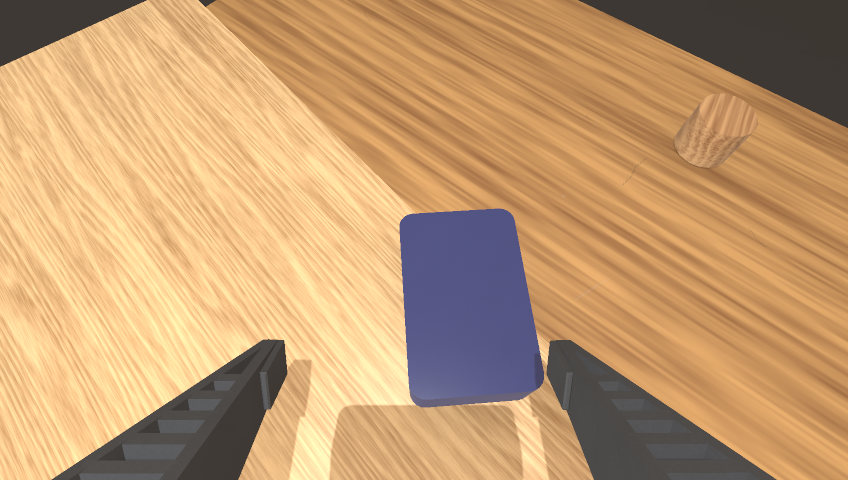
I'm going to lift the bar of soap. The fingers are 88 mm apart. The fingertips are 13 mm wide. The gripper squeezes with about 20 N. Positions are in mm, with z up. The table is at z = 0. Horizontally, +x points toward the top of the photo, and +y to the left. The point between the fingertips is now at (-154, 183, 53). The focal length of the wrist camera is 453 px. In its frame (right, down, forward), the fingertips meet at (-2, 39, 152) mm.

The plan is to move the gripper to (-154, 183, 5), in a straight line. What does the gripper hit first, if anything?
The bar of soap

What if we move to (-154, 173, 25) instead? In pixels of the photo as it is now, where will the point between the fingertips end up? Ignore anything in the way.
(443, 373)

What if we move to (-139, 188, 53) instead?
(404, 315)
